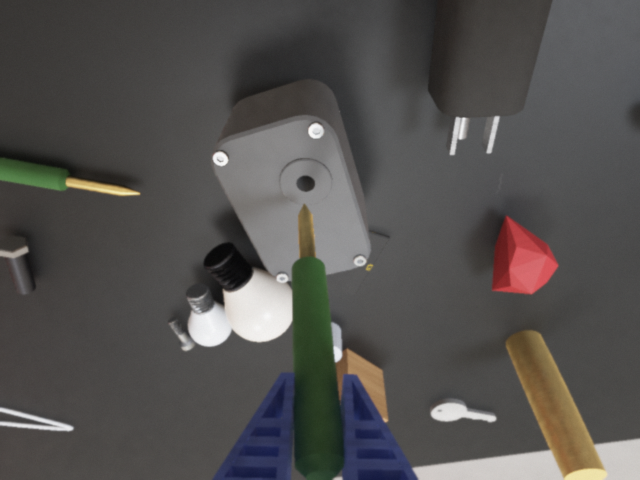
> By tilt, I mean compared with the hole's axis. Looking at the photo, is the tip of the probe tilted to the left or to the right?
To the left.
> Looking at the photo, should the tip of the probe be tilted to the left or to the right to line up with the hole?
To the right.
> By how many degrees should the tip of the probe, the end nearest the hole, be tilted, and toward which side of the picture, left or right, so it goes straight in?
5° to the right
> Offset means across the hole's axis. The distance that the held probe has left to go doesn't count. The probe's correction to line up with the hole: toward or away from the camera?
Toward
